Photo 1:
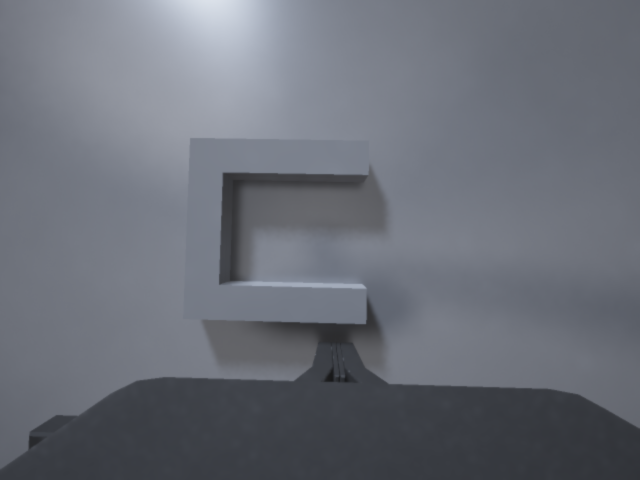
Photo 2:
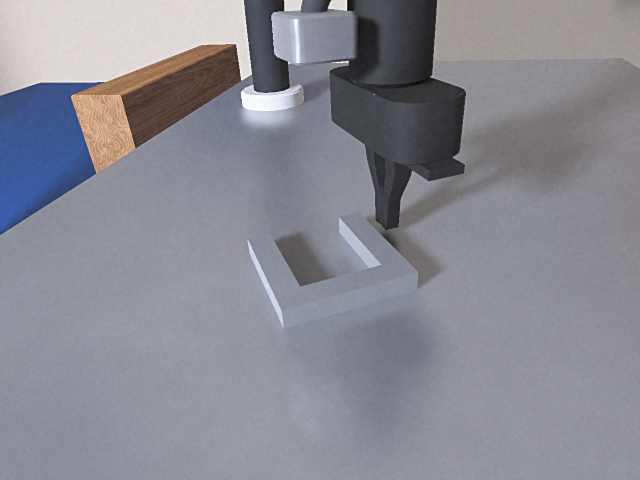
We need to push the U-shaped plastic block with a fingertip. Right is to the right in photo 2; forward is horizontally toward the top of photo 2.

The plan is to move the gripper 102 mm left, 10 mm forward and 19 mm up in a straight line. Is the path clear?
No.
